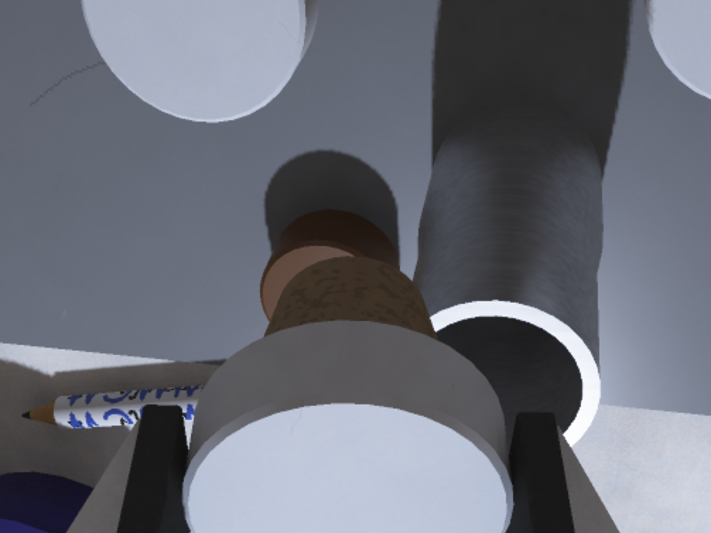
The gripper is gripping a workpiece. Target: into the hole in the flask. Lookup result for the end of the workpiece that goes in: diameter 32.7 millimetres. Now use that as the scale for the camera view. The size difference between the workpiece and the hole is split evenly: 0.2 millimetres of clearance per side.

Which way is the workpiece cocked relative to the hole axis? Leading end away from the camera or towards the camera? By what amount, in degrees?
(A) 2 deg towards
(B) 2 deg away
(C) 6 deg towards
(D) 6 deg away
C

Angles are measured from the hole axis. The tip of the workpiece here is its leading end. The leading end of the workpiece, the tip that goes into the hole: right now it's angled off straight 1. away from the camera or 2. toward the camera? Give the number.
2

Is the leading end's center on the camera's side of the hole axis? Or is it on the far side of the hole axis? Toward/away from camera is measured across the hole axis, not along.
Camera's side

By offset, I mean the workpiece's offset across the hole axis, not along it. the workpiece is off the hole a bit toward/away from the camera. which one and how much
toward, 19 mm

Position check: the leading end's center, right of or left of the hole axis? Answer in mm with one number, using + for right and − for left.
-27

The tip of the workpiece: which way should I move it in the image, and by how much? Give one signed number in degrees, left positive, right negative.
-10°
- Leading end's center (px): (351, 317)
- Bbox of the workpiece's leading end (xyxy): [276, 256, 425, 372]
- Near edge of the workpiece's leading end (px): (360, 256)
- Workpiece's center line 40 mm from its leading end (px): (348, 502)
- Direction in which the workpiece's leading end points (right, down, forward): [0.00, -0.74, 0.68]
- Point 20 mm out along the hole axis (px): (485, 459)
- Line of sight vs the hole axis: 36 deg

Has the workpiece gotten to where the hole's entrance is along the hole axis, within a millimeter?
No
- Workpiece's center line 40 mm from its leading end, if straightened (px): (302, 474)
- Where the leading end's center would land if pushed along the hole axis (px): (364, 275)
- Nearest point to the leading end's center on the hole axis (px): (488, 437)
